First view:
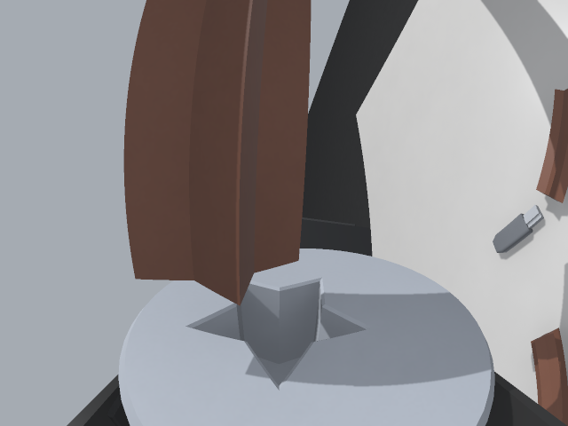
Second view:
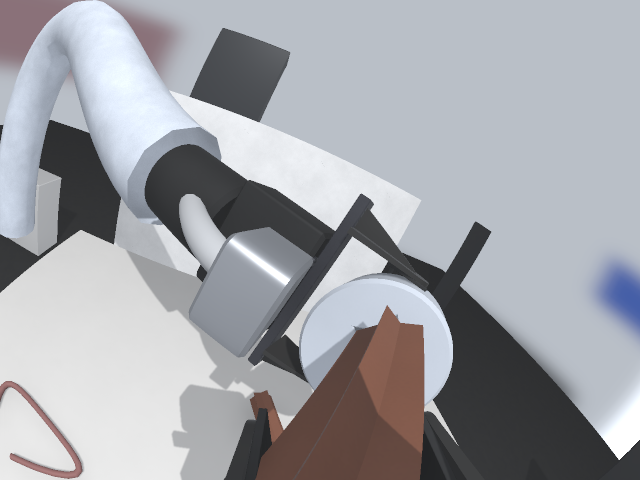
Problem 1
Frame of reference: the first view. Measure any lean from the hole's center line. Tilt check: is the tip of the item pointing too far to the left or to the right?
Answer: left
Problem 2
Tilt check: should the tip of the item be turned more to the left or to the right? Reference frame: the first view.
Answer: right
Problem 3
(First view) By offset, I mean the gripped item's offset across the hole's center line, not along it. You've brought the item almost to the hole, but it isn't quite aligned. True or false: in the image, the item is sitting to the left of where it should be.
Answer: True
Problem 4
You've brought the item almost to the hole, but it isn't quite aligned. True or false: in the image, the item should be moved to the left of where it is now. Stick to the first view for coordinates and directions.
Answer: False
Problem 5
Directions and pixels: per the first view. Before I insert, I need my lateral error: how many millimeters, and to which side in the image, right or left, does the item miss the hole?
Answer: 10.2 mm, left
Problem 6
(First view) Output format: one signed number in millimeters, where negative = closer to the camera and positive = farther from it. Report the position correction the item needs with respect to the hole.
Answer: 1.0
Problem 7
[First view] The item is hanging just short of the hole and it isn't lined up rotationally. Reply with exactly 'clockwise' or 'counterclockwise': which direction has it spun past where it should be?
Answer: counterclockwise
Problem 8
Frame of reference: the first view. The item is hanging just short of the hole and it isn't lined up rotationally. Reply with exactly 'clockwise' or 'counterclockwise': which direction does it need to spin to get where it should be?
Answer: clockwise
